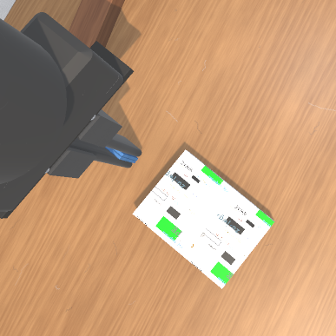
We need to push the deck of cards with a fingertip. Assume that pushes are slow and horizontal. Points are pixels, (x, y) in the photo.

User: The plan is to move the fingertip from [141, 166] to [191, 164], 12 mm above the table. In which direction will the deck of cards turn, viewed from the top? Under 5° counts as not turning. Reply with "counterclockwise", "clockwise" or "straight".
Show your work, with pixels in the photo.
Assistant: In the photo, it goes mostly right.
The center of mass is at [205, 217].
The push's line passes above the center of mass.
Pushing right, above the center of mass, turns it clockwise.
Answer: clockwise
